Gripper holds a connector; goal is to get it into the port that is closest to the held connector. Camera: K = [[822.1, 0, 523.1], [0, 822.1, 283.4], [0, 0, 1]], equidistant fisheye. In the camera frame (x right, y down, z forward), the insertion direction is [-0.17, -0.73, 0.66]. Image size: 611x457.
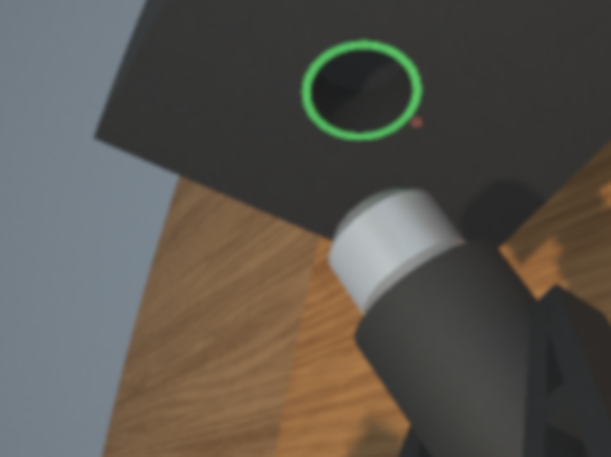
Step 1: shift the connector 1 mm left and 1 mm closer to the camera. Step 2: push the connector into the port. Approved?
Not yet. That move goes the wrong way. Tilt the connector's back end 28° left and 19° closer to the camera, pivoting on its tip. Shift the connector 1 mm left and 1 mm farther from the camera. Then slide it straight in.
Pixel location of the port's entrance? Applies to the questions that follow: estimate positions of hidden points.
[361, 92]
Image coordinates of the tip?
[371, 218]
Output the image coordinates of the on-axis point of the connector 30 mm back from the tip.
[495, 391]
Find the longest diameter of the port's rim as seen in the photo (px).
103 px
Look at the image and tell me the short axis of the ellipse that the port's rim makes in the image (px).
85 px
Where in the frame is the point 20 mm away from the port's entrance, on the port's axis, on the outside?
[365, 165]
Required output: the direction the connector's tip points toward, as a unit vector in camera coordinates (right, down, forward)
[-0.59, -0.77, 0.25]
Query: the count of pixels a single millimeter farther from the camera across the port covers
4.8
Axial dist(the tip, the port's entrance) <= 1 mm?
no
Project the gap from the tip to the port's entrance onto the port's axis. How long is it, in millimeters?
33 mm
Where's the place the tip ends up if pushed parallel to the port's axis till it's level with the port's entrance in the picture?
[364, 88]
